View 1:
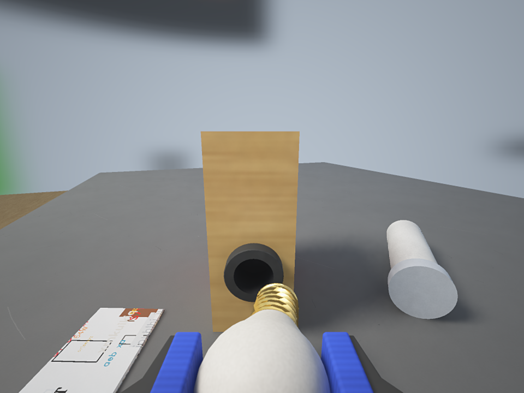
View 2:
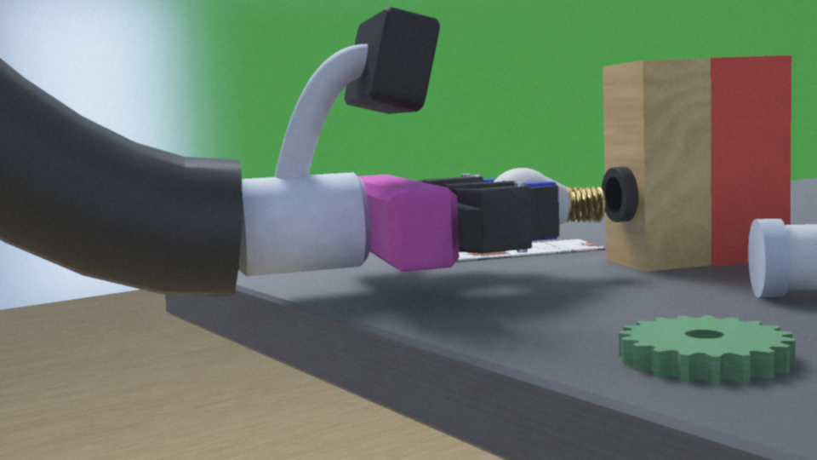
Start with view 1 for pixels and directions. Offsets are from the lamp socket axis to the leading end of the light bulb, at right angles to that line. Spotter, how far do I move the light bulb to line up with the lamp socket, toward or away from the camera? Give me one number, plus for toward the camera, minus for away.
+3.5 mm
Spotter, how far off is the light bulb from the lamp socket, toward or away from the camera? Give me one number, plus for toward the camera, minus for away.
-3.5 mm
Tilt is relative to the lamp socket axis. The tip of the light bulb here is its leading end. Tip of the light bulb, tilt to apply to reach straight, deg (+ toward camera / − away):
4°
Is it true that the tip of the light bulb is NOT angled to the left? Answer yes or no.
yes
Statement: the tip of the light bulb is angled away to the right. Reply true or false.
true
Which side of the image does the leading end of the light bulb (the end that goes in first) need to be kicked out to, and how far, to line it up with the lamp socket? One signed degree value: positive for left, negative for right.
9°
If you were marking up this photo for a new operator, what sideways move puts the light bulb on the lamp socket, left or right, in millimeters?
Left, 9.7 mm
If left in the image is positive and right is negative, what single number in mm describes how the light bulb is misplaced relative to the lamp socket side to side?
-9.7 mm
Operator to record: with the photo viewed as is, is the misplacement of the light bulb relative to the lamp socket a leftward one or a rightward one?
Rightward
